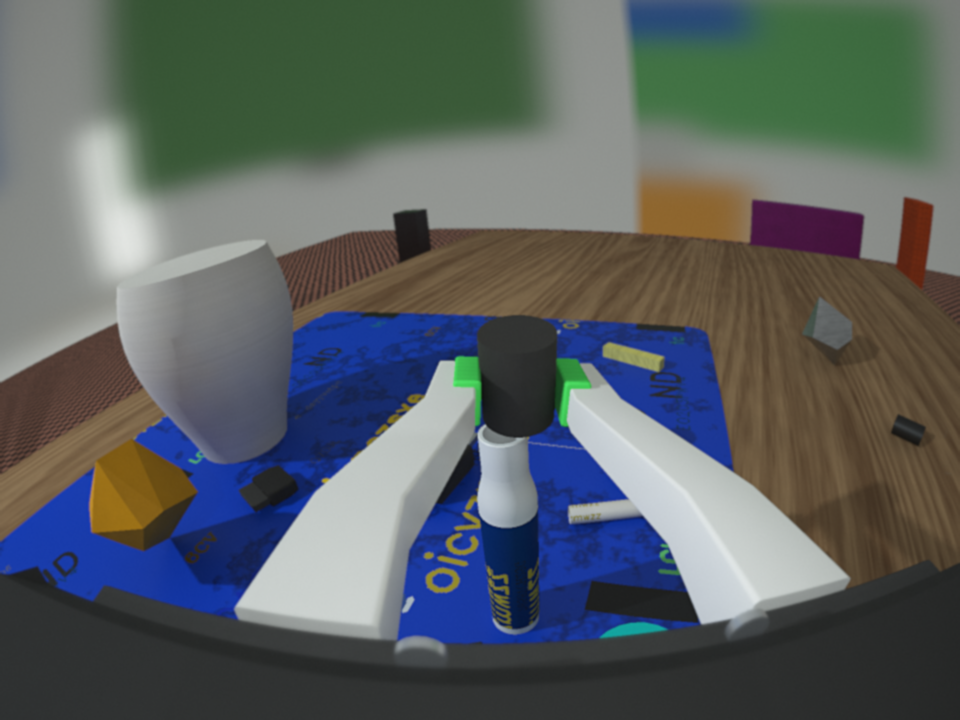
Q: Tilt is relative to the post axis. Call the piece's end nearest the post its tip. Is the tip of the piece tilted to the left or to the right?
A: The tip is tilted to the left.
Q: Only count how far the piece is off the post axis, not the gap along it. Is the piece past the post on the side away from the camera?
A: No
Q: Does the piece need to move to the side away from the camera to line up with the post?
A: Yes
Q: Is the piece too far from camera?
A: No
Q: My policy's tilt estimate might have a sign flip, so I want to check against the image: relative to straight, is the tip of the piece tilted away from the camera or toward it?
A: The tip is tilted away from the camera.
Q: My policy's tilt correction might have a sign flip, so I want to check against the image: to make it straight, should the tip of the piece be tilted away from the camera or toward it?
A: The tip should be tilted toward the camera.
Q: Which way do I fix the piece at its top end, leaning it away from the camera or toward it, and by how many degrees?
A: Away from the camera, 6°
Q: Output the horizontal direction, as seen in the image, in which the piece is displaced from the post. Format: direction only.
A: right
